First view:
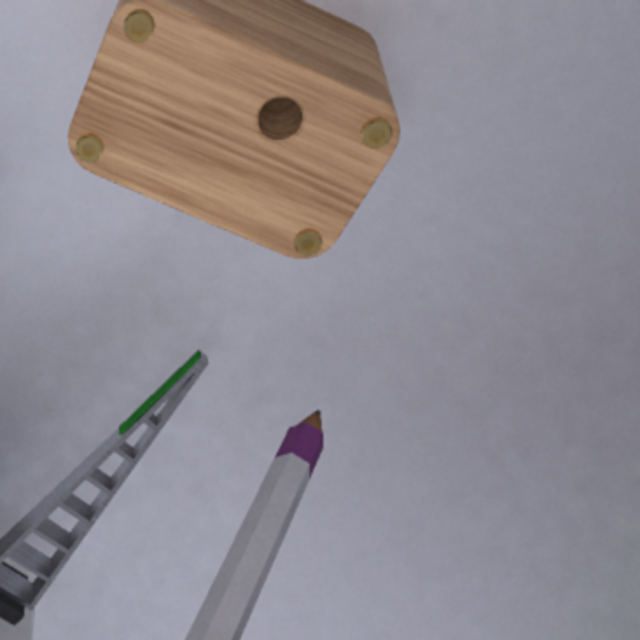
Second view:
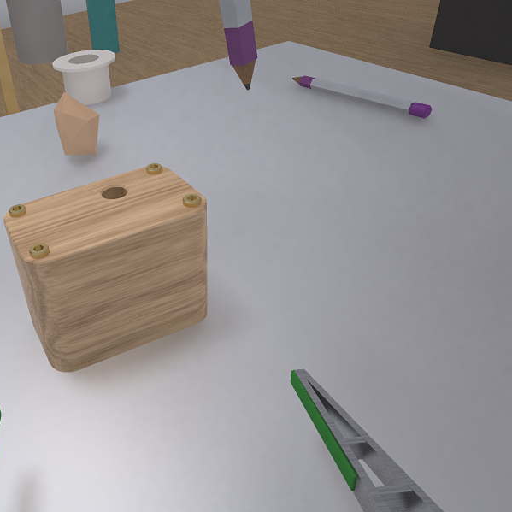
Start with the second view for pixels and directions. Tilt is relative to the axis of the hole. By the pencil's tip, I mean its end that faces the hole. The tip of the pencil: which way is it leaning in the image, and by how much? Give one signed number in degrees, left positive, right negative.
-11°
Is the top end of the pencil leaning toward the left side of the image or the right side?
Left side
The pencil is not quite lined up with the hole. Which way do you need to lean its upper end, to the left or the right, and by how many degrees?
To the right, 11°
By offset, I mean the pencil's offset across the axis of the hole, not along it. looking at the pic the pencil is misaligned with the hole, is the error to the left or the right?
to the right
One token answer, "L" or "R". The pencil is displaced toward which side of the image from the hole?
R
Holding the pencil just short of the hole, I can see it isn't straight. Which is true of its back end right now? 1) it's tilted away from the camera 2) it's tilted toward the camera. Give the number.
2
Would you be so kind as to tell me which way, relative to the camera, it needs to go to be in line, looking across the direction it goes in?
Away from the camera
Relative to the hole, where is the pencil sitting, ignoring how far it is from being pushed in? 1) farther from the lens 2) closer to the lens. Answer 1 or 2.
2
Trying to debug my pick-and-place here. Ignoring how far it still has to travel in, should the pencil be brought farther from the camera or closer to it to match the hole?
Farther
